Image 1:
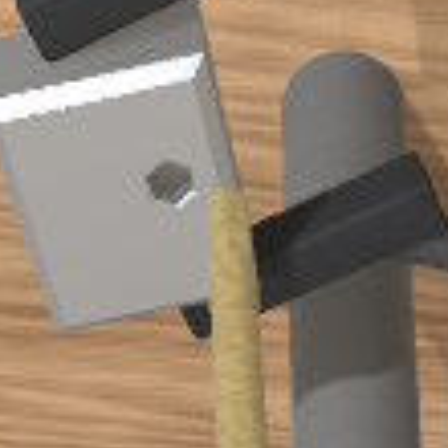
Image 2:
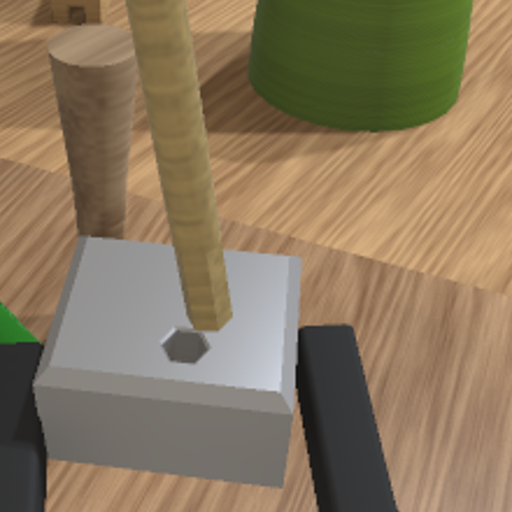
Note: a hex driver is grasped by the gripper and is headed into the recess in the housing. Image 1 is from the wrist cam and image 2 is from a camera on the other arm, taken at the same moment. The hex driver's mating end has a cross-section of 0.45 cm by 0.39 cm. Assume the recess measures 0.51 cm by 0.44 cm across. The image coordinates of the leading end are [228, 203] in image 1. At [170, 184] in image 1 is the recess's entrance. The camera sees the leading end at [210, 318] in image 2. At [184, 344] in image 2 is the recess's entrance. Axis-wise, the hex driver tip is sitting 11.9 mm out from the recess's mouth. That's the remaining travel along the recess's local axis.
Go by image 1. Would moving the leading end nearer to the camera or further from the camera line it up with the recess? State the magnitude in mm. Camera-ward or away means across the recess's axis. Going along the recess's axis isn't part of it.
4.0 mm further

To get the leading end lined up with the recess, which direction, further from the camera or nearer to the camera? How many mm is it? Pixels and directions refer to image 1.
4.0 mm further

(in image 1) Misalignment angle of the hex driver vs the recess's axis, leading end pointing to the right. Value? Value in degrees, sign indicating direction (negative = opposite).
2.1

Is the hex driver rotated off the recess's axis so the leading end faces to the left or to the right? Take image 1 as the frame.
Right

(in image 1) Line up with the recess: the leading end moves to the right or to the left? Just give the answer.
Left

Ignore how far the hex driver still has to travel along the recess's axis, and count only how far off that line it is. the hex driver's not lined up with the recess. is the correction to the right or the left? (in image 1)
to the left

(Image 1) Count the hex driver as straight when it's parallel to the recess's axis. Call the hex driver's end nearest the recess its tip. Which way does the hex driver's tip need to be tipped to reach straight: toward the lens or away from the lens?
Away from the lens, by 9.1°.
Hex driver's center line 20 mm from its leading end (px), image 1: [236, 345]
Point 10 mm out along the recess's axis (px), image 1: [174, 234]
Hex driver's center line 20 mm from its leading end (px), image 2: [180, 147]
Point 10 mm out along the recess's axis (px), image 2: [185, 282]
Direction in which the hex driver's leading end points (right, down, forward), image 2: [0.15, 0.78, 0.60]
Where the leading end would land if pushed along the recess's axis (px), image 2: [207, 393]
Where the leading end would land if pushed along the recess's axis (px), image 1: [221, 144]
